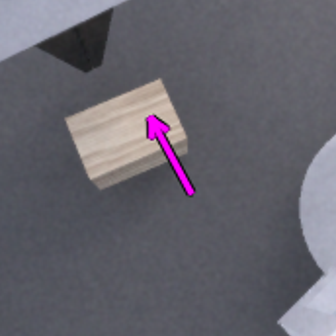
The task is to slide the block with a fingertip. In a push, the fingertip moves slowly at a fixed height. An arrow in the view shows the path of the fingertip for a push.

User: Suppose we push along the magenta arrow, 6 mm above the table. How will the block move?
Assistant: It slides, and turns counterclockwise by about 35° (seen from above).
